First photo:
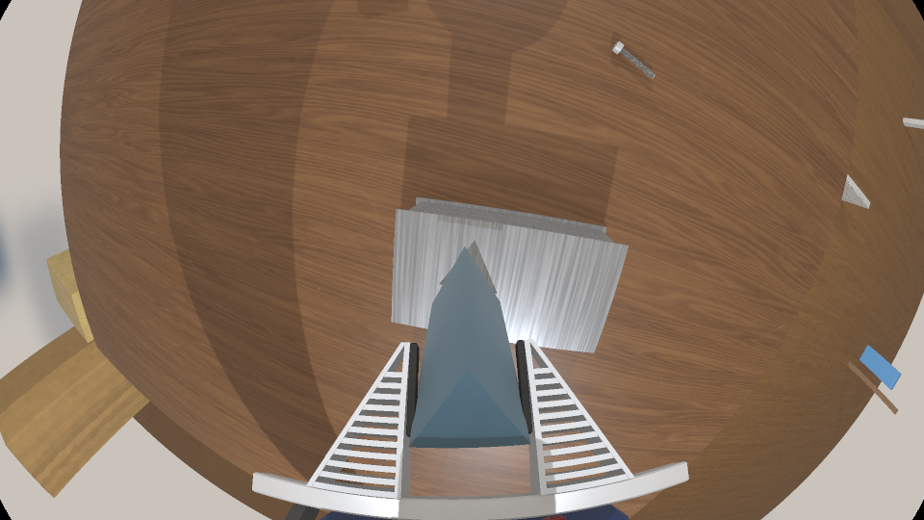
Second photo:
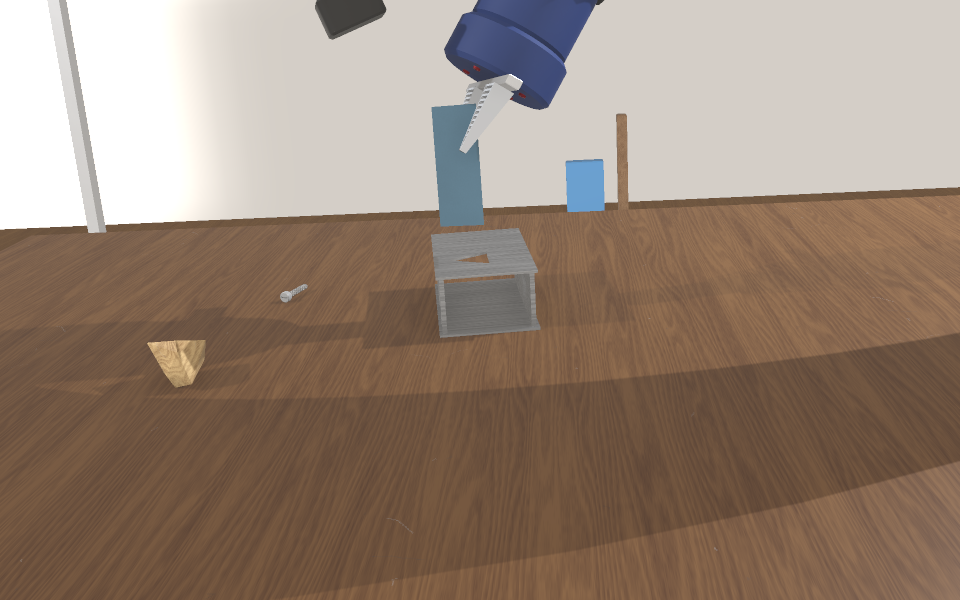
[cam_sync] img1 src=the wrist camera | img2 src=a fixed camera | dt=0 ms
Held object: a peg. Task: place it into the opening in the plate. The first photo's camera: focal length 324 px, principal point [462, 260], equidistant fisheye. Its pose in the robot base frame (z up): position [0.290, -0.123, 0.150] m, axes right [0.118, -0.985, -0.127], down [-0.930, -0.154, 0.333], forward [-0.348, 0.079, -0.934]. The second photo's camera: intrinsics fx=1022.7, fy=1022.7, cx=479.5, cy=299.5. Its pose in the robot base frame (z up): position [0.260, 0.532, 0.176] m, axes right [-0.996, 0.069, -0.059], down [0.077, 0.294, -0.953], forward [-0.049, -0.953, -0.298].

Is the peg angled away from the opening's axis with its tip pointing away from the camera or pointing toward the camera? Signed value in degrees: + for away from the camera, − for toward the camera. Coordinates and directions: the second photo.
-7
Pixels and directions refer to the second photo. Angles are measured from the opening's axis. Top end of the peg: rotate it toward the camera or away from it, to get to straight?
Toward
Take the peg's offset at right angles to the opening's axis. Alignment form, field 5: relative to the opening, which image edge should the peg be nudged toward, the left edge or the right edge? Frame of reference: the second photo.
Right edge
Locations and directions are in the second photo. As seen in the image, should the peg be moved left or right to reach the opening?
Right
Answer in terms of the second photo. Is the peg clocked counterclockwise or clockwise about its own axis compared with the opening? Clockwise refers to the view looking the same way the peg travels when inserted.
Counterclockwise
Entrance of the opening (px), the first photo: [470, 273]
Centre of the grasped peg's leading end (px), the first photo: [465, 284]
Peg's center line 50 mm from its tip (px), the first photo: [467, 357]
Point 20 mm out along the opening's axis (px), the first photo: [465, 290]
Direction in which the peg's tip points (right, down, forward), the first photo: [0.00, -0.35, 0.94]
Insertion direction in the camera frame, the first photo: [0.13, -0.33, 0.93]
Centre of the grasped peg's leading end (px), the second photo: [466, 224]
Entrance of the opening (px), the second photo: [474, 258]
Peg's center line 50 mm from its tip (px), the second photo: [460, 146]
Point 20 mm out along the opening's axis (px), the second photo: [473, 228]
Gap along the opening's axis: 23.2 mm
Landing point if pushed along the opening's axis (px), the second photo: [468, 258]
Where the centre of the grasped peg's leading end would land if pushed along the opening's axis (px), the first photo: [471, 265]
